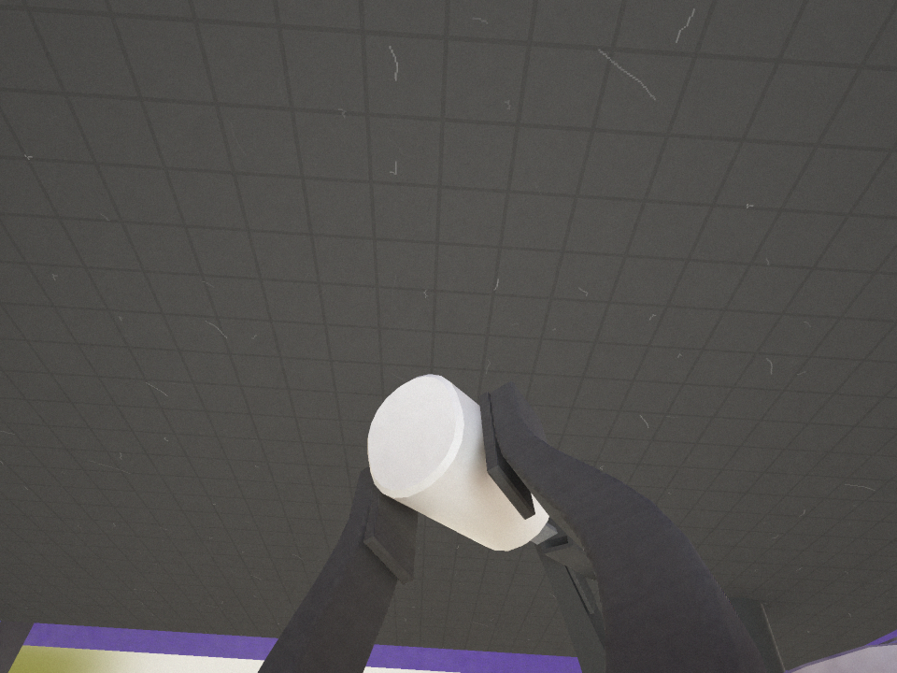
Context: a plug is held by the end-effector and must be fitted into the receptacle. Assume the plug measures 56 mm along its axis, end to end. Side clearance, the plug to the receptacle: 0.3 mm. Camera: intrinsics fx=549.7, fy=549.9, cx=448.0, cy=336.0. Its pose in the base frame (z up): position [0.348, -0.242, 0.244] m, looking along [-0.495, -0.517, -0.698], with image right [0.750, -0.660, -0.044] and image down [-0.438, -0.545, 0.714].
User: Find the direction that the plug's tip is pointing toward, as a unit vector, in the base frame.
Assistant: [-0.11, -0.99, -0.10]
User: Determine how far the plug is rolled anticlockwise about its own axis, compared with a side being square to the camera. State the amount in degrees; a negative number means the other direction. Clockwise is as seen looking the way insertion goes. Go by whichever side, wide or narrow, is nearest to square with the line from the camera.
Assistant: -32.5
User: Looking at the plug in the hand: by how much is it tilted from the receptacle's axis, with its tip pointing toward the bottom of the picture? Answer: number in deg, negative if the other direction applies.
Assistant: +0.6
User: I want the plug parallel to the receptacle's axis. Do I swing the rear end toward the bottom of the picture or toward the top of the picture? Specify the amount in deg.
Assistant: 0.6° down
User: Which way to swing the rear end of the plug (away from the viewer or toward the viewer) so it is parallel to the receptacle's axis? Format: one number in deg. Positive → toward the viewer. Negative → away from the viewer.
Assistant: +1.0
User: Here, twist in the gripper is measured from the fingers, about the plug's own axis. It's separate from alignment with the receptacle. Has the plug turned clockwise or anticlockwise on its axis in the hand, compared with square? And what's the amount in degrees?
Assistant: 0.0°
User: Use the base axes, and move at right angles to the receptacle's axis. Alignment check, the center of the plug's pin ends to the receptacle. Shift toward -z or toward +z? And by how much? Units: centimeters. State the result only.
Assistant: 0.24 cm -z
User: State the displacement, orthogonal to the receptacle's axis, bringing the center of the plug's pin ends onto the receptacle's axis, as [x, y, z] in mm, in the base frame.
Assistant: [-1.2, 0.4, -2.4]
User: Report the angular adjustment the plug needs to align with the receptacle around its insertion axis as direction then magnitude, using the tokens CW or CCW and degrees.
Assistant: CW 14.0
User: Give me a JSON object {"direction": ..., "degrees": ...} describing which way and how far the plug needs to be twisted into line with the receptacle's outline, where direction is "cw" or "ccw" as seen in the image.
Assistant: {"direction": "cw", "degrees": 14.0}
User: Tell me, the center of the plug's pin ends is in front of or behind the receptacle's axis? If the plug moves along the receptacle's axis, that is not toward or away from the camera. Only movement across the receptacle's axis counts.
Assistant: In front
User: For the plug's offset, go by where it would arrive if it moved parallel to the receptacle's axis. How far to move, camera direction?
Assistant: 2.5 mm away from the camera.
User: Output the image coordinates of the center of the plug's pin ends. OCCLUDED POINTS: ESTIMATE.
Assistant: (538, 515)
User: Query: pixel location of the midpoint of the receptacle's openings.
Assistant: (552, 519)
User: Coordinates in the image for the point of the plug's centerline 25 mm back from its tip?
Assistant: (489, 482)
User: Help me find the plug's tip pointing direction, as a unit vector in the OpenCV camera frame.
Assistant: [0.58, 0.52, 0.63]
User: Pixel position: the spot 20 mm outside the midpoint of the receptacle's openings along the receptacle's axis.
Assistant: (518, 497)
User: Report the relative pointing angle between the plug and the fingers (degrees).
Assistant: 66.5
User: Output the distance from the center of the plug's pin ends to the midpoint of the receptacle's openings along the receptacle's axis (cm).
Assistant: 1.15
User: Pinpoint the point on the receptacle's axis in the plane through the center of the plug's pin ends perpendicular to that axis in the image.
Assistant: (533, 507)
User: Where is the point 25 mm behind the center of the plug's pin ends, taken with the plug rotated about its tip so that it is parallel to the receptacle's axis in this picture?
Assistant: (489, 484)
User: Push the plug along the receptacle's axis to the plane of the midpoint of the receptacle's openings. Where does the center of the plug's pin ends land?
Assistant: (557, 527)
